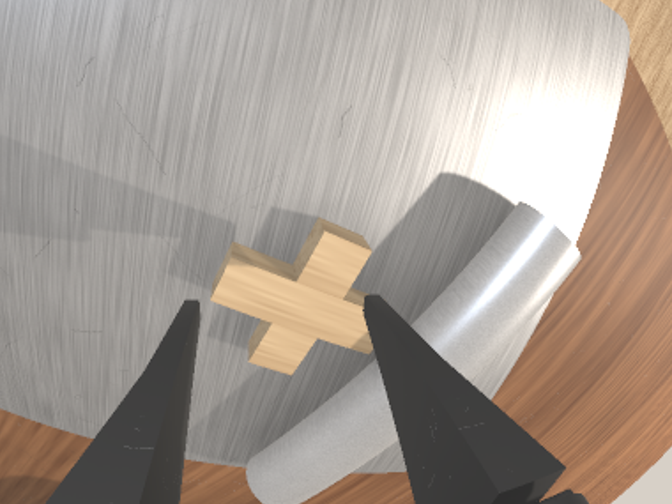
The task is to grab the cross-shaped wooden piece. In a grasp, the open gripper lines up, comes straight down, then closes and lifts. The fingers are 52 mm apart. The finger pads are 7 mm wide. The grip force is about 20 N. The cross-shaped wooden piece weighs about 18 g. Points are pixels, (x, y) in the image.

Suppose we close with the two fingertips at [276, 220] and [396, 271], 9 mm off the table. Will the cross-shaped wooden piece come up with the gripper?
Yes.
